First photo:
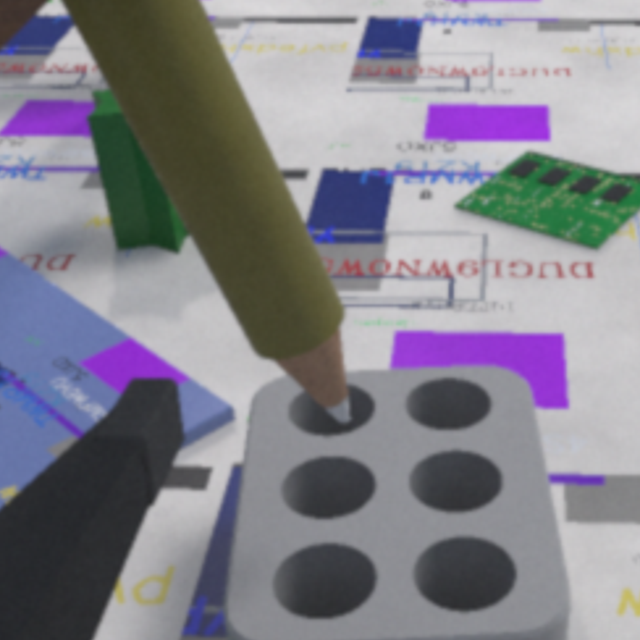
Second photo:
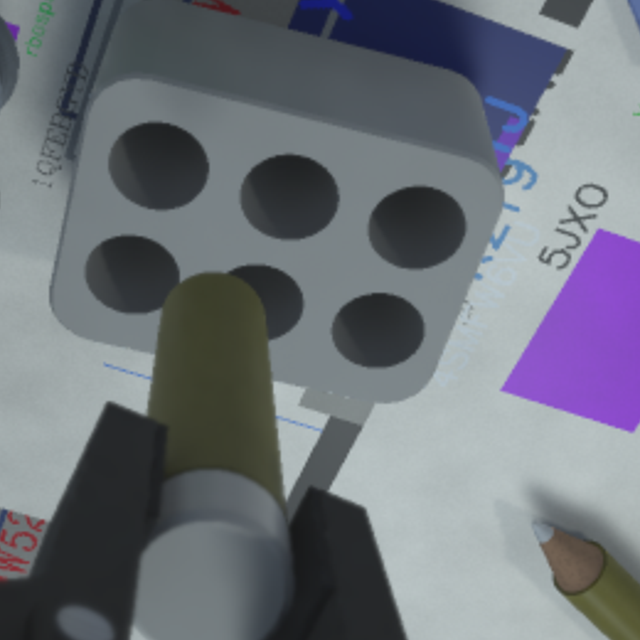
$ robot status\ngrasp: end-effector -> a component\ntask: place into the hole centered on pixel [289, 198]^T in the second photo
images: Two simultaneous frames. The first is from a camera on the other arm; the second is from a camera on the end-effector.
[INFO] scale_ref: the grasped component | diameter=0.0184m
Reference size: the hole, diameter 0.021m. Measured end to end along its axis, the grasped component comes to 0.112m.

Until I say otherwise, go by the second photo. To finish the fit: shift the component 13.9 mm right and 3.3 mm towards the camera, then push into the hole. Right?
Not yet. Tilt the component's back end 3° left and 17° away from the camera, pivoting on its leading end. Then make that move, and slide it straight in.
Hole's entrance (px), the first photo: (328, 486)
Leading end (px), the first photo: (345, 420)
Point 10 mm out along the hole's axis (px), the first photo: (325, 451)
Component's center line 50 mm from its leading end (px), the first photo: (235, 202)
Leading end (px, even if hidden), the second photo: (213, 283)
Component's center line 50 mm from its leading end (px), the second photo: (211, 378)
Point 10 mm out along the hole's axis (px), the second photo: (288, 222)
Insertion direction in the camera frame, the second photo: [0.02, -0.53, 0.85]
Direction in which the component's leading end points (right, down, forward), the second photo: [-0.05, -0.25, 0.97]
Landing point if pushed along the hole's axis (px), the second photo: (222, 206)
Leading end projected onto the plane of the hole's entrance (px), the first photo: (354, 526)
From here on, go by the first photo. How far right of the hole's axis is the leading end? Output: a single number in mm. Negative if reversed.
4.7
